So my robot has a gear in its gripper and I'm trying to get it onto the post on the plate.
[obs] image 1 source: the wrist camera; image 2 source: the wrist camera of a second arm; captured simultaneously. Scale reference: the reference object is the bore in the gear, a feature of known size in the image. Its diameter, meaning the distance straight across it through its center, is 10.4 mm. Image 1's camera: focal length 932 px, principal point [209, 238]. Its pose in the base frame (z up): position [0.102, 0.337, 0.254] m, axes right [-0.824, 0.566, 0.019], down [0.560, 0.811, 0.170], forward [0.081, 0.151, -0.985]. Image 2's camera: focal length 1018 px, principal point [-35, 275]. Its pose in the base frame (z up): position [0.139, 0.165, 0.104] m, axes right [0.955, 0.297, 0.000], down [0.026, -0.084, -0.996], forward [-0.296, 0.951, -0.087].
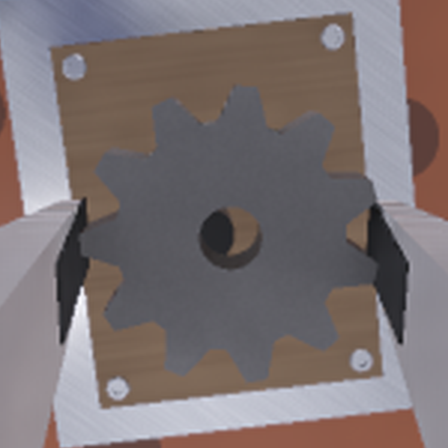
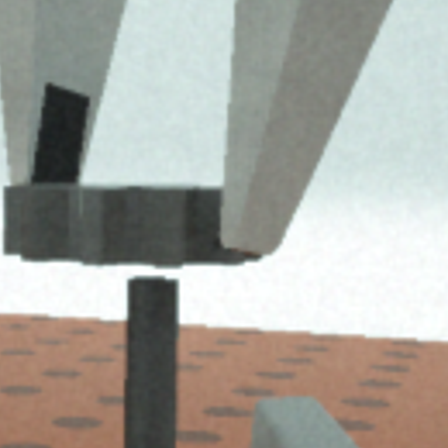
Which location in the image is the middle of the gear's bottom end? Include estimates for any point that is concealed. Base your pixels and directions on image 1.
[228, 226]
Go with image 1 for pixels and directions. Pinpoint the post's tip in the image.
[207, 235]
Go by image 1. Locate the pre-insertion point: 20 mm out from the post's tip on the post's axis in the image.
[209, 256]
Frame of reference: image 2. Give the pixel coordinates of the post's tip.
[152, 278]
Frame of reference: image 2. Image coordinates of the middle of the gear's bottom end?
[130, 256]
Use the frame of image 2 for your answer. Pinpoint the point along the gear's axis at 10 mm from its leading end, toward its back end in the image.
[131, 204]
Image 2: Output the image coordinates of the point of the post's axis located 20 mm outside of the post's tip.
[154, 174]
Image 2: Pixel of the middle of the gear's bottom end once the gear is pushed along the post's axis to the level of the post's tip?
[129, 277]
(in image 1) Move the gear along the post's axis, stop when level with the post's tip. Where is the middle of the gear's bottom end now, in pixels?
[228, 222]
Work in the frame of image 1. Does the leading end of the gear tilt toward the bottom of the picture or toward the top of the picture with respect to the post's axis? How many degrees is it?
Down, 1 degree
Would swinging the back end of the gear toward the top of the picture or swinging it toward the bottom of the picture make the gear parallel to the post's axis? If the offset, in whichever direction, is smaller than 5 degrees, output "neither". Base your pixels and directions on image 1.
neither
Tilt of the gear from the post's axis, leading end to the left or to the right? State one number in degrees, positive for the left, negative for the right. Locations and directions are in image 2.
0
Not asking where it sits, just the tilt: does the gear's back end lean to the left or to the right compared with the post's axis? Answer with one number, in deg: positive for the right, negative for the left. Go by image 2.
0
